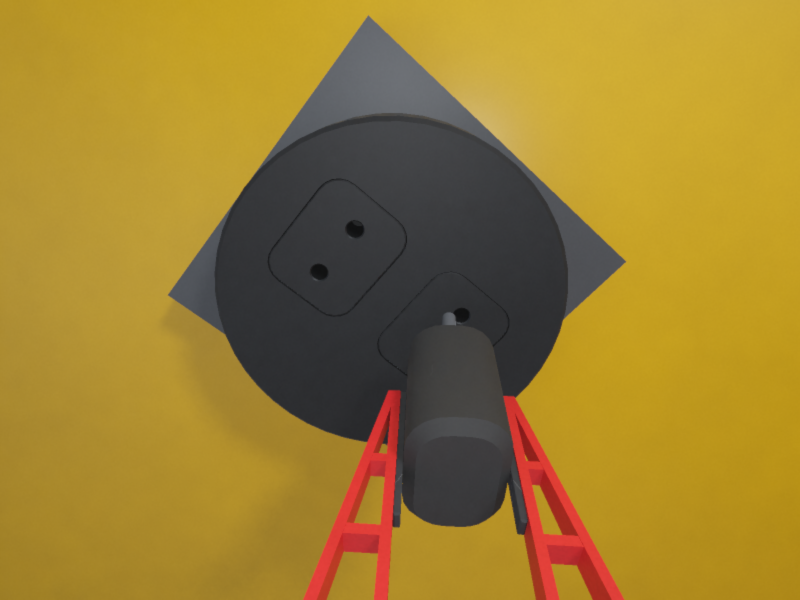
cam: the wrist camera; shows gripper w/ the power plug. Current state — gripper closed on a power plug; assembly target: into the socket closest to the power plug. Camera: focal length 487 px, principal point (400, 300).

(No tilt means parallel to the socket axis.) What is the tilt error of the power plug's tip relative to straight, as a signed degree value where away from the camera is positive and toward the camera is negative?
-6°

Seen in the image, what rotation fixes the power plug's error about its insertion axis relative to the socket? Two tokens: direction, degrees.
clockwise 39

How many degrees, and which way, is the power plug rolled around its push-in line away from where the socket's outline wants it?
39° counterclockwise.

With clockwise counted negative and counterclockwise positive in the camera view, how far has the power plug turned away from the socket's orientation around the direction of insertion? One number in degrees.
+39°

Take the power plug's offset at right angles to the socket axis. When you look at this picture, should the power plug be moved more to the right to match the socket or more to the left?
left

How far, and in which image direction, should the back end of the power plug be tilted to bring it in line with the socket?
3° to the right

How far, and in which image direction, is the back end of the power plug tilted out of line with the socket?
3° to the left
